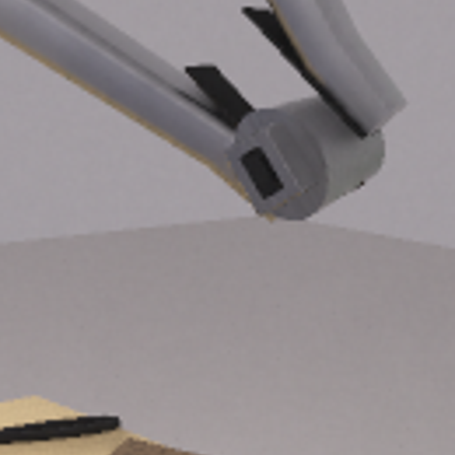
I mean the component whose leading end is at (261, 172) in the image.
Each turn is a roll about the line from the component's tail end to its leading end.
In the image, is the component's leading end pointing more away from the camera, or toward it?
Toward

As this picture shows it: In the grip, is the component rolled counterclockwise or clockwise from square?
Clockwise
